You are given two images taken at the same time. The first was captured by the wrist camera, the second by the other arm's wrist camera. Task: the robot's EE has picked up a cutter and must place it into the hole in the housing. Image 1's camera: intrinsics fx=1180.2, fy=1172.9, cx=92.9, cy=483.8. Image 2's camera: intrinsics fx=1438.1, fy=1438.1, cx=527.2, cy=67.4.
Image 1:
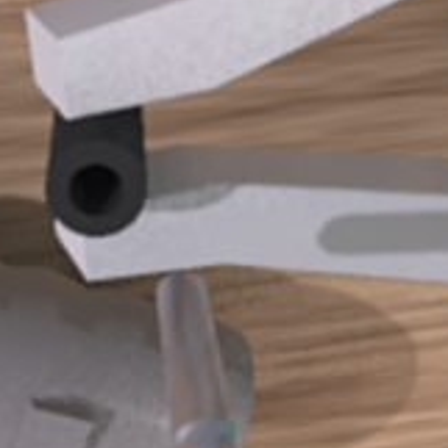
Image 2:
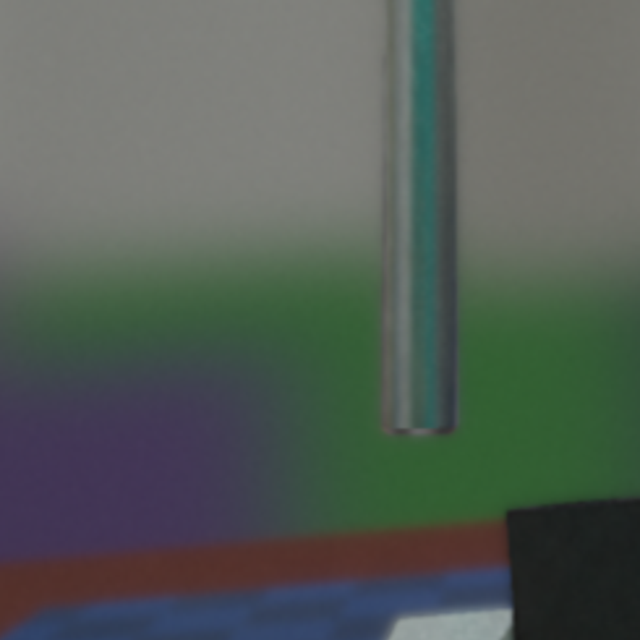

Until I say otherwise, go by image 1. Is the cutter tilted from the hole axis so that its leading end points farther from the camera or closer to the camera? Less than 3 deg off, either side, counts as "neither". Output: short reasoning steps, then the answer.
If it were straight, the cutter would be seen about 27° from end-on
It's seen about 23° from end-on
Its back end leans 27 - 23 = 4° closer to the camera, so its leading end points farther from the camera
So: Farther
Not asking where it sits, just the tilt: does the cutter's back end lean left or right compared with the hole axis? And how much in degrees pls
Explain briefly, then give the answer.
Leading end at (181, 292)
30 mm back along its center line: (201, 420)
If it were straight, that would be at (196, 440)
The difference has a component of 5.0 px right
At about 10.87 px/mm, that's 5.0 / 10.87 = 0.5 mm
Its back end leans asin(0.5 / 30) = 1° that way, so its leading end points left
So: Right, 1 deg
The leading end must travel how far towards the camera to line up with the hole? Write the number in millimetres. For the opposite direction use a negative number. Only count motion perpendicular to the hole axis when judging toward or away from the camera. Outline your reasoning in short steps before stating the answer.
Image 1: leading end at (181, 292), hole at (96, 190)
Image 2: leading end at (420, 436), hole at (580, 502)
Let g be the gap along the axis, d the offset away from image 1's camera, and s the offset to the right in image 1
s ≈ 9.2 mm
In image 1 it looks 10.9 mm out along the axis: 0.38 g + 0.92 d - 0.08 s = 10.9
In image 2 it looks 5.4 mm out along the axis: 1.0 g - 0.04 s = 5.4
Solving: g = 5.8 mm, d = 10.3 mm
So: 10.3
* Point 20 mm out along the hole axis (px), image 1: (93, 268)
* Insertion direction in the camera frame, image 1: [0.01, -0.59, 0.81]
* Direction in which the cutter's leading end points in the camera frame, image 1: [0.00, -0.53, 0.85]
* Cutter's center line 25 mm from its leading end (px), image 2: (419, 90)
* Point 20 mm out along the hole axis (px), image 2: (555, 238)
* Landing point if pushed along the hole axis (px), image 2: (425, 521)
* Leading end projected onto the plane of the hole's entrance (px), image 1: (179, 270)
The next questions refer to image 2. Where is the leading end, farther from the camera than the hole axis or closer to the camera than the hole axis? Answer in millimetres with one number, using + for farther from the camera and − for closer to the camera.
-8.1
